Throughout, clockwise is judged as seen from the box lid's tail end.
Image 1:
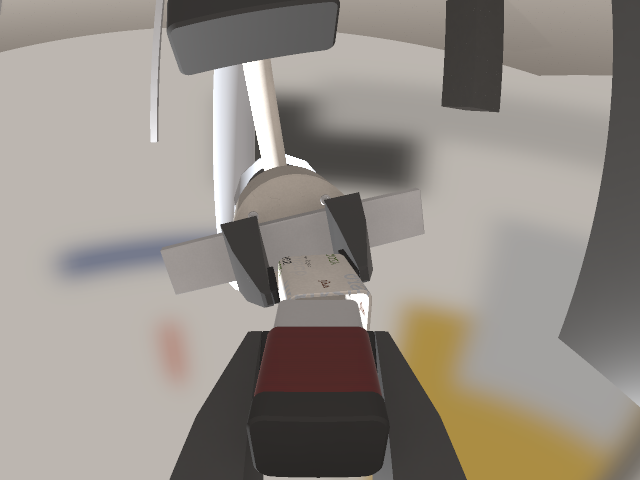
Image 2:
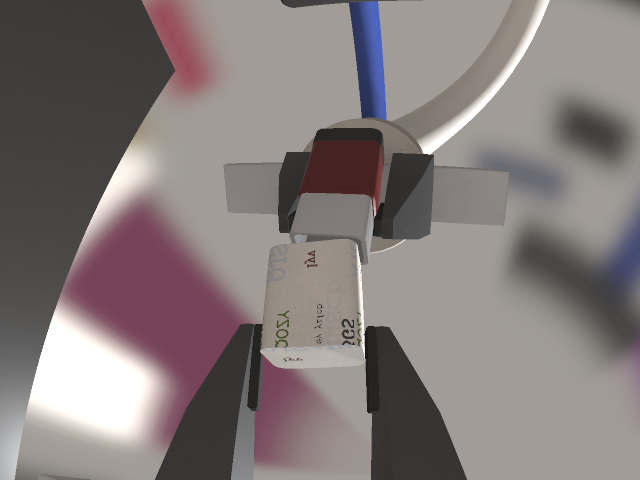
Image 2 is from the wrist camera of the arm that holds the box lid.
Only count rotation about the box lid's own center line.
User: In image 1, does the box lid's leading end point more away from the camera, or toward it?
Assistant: toward
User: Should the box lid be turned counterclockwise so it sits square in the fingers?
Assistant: no
